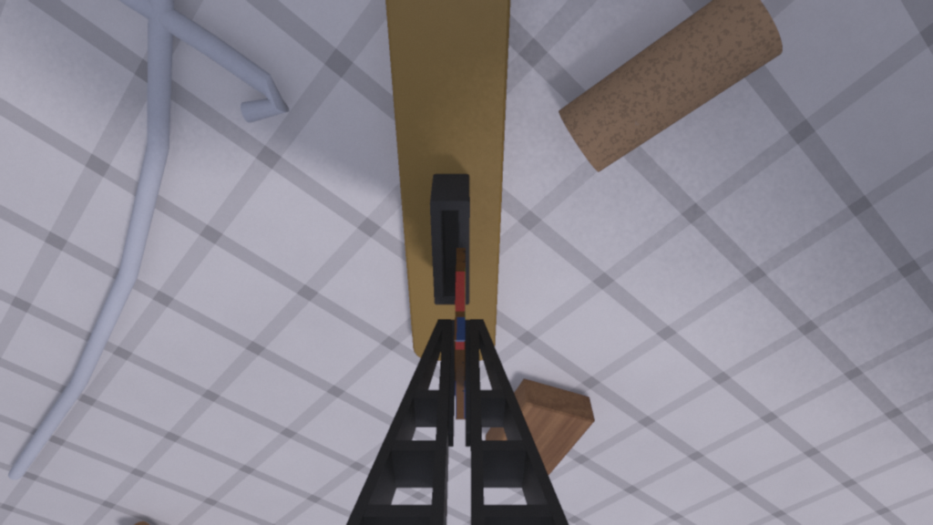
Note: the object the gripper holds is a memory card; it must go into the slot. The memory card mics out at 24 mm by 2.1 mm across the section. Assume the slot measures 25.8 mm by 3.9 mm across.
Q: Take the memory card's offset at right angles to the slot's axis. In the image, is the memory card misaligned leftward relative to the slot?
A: No
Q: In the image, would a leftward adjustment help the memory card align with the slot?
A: Yes
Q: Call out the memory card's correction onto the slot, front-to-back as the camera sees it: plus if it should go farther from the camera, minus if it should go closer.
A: -8.4 mm
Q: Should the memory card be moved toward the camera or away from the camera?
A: toward the camera
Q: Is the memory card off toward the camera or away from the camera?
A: away from the camera
